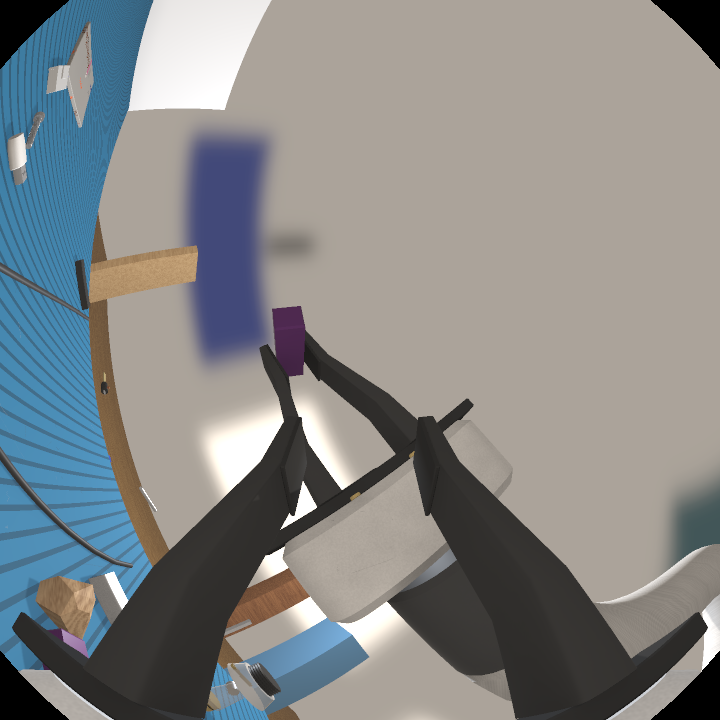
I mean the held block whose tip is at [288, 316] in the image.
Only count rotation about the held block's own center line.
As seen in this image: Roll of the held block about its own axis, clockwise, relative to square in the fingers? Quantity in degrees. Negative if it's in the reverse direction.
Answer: 21
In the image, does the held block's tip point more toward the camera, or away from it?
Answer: toward
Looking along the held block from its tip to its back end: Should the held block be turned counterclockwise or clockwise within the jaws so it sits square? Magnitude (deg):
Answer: counterclockwise, 21°
